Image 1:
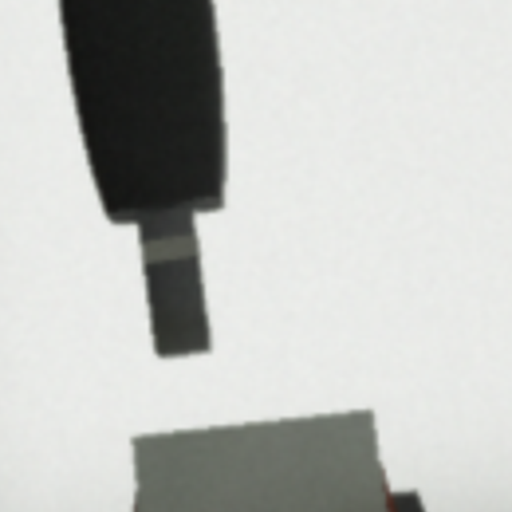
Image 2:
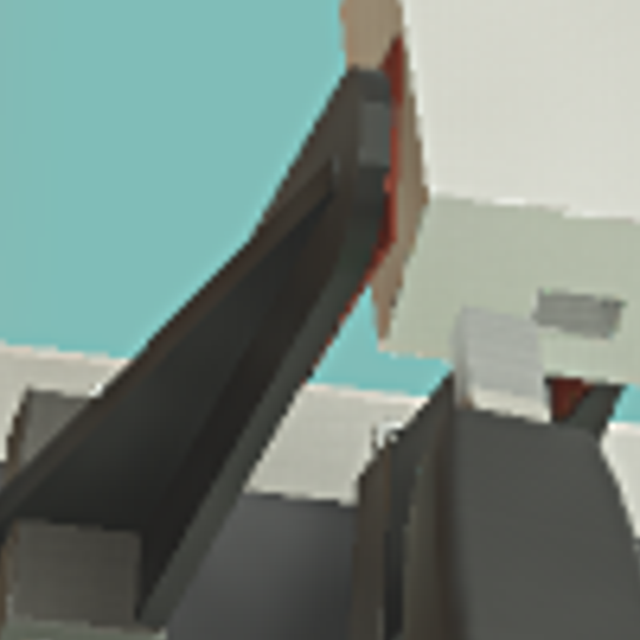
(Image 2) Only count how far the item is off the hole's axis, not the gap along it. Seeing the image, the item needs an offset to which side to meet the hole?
The right

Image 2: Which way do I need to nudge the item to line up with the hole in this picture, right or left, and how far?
Right, 6.3 mm

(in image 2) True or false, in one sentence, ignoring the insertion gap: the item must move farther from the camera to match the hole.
True, it must move farther from the camera.
